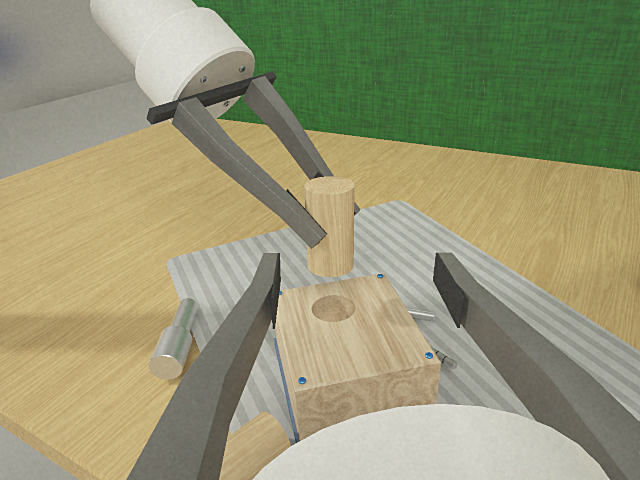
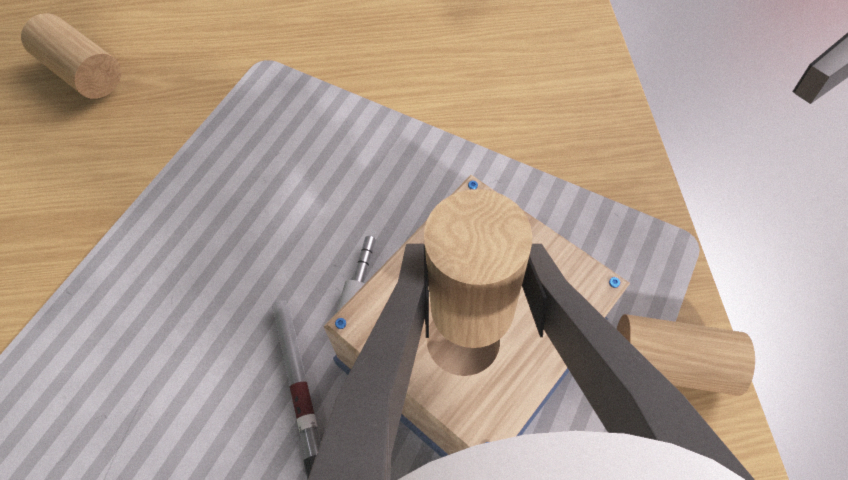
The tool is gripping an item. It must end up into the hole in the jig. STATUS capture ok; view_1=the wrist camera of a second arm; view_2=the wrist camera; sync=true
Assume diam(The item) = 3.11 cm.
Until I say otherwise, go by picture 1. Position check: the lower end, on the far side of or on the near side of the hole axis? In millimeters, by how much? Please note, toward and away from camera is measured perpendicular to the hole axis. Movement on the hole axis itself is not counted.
Near side, 1.3 mm
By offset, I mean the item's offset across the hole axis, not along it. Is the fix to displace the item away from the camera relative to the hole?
Yes
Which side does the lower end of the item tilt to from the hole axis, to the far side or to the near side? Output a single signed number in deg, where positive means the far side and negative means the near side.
-1.9
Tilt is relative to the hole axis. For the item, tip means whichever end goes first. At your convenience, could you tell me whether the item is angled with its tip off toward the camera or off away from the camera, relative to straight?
Toward
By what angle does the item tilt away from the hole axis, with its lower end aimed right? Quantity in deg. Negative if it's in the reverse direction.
-1.3
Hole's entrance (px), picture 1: [333, 308]
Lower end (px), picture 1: [330, 265]
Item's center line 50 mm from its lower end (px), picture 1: [329, 196]
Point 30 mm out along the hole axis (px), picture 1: [332, 272]
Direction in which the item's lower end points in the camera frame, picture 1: [0.03, 0.88, 0.48]
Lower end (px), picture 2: [472, 307]
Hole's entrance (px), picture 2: [463, 339]
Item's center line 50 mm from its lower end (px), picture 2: [477, 246]
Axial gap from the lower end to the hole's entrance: 37.1 mm
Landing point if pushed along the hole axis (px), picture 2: [466, 339]
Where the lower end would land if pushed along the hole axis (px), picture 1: [332, 309]
